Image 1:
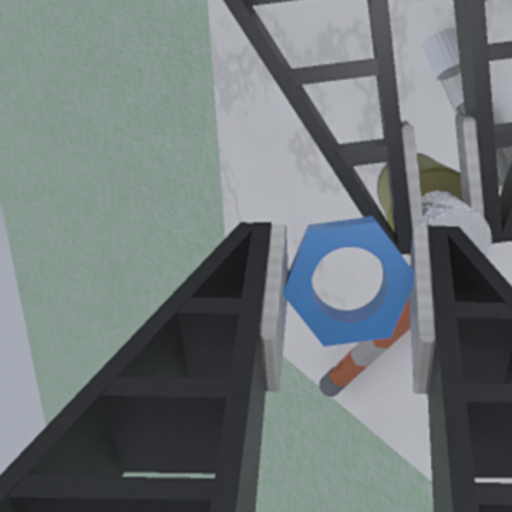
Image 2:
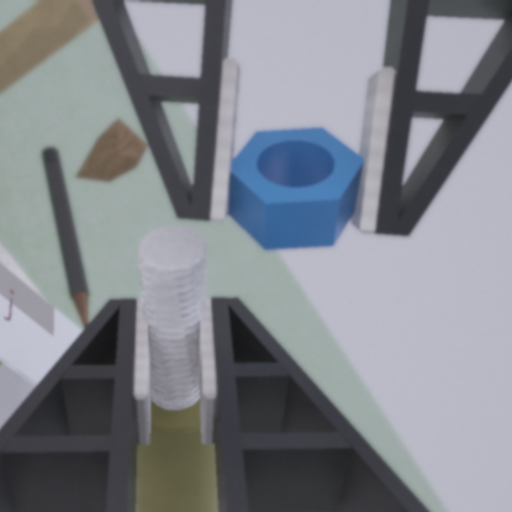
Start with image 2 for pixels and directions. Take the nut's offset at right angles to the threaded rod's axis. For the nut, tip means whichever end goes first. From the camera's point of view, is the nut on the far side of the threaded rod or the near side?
The far side

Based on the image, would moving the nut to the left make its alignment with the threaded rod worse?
No

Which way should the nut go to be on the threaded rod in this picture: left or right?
left

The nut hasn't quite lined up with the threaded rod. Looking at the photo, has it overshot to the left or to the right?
It has overshot to the right.

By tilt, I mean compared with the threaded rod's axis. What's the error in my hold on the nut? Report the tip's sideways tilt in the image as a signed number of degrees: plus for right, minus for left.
3°

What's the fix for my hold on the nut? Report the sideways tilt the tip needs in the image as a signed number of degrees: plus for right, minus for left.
-3°

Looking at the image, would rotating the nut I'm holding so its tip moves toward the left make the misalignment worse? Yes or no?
No
